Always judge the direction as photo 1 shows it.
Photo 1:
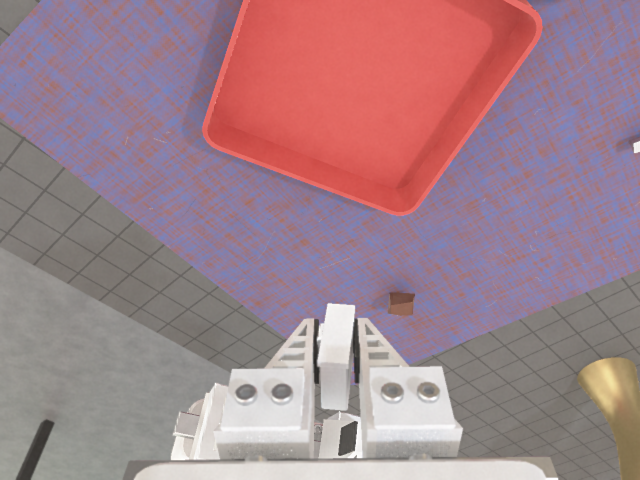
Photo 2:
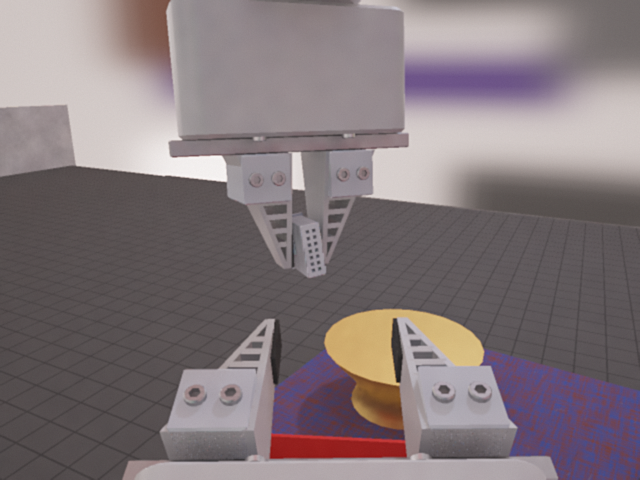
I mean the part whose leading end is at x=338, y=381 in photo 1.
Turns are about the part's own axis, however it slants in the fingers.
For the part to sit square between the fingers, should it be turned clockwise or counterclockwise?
Counterclockwise
